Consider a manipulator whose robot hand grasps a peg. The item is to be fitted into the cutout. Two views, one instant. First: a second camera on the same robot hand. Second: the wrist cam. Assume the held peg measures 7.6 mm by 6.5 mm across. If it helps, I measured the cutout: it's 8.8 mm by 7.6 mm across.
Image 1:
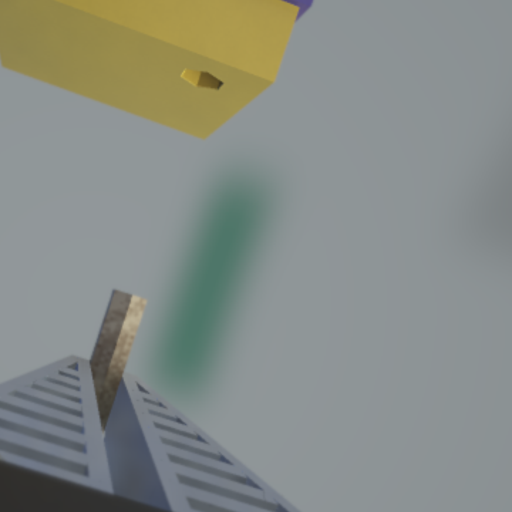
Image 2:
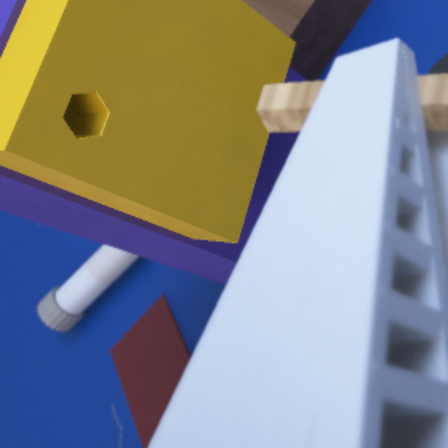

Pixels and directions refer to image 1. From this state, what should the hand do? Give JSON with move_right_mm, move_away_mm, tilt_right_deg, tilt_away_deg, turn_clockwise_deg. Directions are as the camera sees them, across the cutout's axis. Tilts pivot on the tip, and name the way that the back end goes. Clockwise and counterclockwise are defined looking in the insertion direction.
{"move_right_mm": 0.0, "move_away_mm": -0.2, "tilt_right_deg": 0, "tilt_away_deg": 0, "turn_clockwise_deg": 0}
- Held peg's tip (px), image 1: (130, 294)
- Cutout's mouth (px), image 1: (201, 79)
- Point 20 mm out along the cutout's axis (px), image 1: (169, 177)
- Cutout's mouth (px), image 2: (87, 115)
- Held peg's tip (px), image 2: (275, 107)
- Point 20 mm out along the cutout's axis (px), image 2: (162, 112)
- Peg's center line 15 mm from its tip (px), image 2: (360, 104)
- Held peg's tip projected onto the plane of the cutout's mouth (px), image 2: (87, 114)
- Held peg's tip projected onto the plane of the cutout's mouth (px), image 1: (201, 80)

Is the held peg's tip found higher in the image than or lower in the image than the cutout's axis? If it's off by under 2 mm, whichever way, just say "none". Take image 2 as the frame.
none
